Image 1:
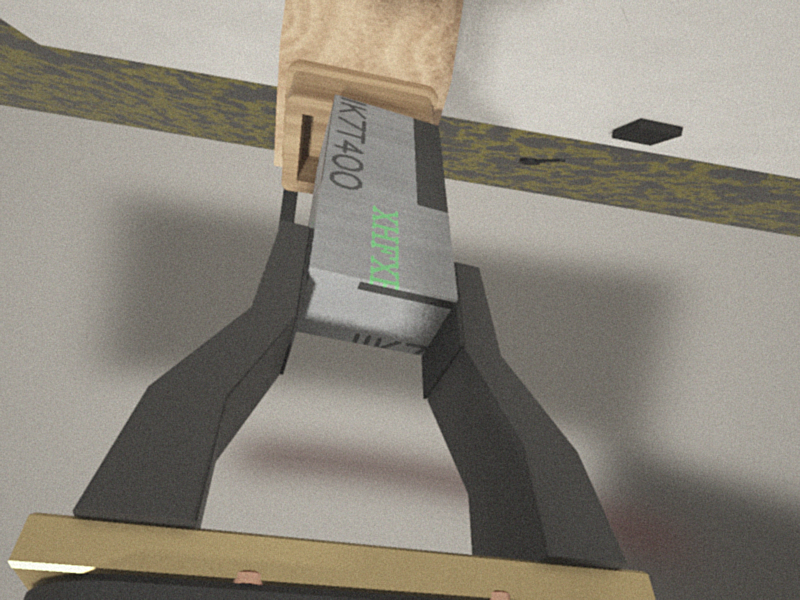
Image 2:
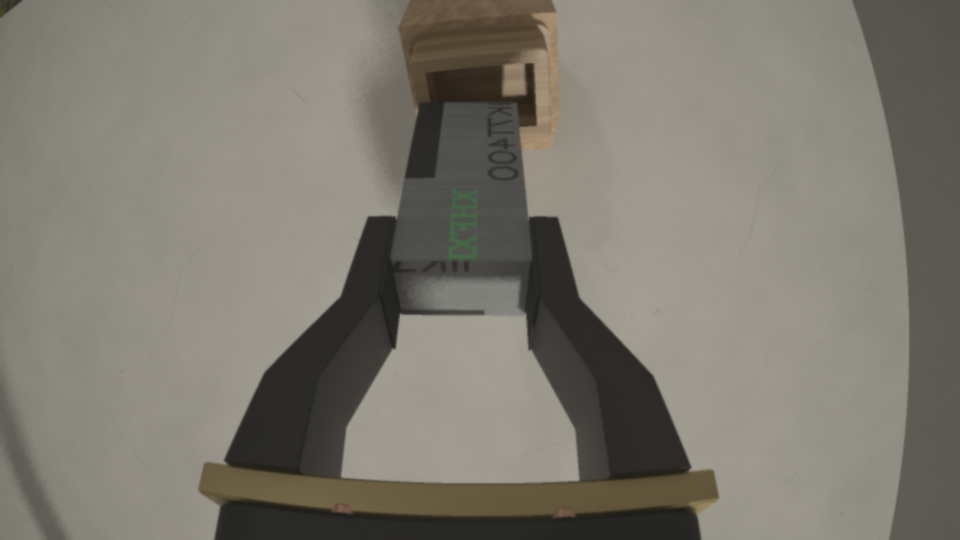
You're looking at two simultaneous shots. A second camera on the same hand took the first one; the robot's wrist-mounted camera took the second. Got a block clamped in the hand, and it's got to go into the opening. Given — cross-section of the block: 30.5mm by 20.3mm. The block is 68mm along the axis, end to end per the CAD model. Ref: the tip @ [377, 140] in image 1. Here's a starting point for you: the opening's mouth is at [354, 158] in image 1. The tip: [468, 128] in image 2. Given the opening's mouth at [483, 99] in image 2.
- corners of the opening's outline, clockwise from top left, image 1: [302, 113], [416, 135], [399, 197], [296, 180]
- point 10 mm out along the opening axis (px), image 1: [352, 178]
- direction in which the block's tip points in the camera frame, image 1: [-0.01, -0.75, 0.67]
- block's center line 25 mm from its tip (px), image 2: [466, 174]
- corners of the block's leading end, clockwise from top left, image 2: [419, 102], [516, 102], [513, 154], [423, 153]
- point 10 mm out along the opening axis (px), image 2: [483, 115]
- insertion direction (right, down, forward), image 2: [-0.01, -0.75, 0.67]
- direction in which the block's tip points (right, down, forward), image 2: [-0.01, -0.75, 0.67]
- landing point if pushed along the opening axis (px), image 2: [468, 124]
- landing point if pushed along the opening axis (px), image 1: [378, 136]

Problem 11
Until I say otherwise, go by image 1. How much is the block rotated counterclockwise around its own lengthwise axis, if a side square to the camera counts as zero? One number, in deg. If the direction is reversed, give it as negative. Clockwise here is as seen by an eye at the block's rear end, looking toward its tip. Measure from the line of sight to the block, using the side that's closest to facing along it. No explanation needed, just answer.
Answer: -15

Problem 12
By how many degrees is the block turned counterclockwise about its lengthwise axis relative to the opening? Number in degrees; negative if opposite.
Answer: -6

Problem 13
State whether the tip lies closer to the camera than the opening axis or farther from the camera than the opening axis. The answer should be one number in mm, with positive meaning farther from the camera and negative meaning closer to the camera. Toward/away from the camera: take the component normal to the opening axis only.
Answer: -8.5

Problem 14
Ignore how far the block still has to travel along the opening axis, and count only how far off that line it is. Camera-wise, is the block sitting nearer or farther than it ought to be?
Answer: nearer

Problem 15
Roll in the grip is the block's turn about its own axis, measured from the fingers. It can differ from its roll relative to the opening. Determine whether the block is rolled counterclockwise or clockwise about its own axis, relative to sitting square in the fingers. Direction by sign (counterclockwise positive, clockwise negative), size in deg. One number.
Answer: 0
